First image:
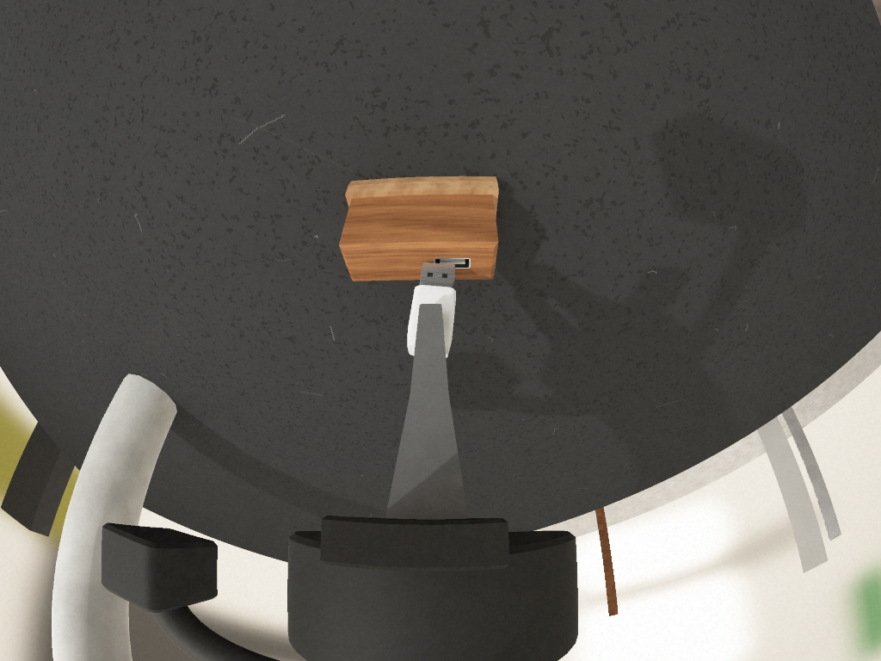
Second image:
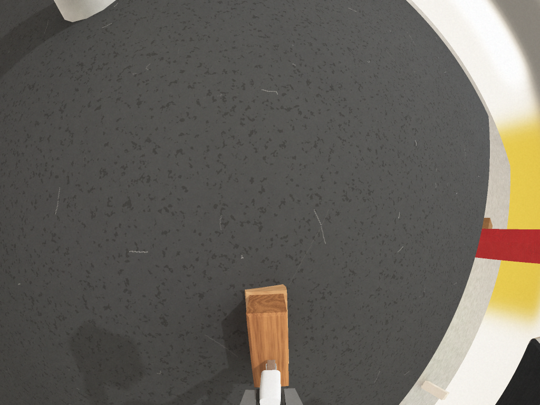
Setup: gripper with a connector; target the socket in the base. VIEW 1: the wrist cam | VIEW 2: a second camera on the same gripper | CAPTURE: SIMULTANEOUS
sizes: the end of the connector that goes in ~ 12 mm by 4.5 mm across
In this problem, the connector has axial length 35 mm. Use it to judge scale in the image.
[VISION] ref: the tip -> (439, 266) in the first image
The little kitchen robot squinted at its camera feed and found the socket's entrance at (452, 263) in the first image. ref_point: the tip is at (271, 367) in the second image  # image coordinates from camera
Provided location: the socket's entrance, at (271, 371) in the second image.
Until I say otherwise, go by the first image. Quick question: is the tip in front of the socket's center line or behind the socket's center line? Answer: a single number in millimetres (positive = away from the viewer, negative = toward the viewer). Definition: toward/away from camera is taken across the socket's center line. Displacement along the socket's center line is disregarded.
-0.1
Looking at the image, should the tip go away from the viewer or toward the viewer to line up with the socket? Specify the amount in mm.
0.1 mm away
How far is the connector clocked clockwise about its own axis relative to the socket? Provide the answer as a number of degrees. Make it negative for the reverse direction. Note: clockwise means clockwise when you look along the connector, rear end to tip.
1.4
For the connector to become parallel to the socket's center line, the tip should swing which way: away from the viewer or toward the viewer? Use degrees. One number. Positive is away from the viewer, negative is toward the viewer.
2.2
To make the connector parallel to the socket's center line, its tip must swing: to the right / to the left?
left
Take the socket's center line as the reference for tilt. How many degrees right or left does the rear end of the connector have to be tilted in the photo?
5.0° right.
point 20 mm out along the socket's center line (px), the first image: (452, 307)
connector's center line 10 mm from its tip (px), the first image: (436, 288)
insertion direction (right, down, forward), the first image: [0.02, -0.87, 0.49]
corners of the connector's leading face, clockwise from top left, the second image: (267, 359), (275, 359), (275, 374), (267, 374)
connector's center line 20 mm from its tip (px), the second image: (270, 388)
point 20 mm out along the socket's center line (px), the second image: (272, 393)
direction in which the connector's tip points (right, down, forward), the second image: [0.02, 0.12, 0.99]
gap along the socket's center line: 1.7 mm
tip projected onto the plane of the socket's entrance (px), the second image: (271, 365)
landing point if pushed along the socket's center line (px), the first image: (439, 263)
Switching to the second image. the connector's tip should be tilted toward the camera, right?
yes
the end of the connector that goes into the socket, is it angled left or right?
right
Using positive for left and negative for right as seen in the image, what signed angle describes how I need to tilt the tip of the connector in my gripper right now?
2.1°
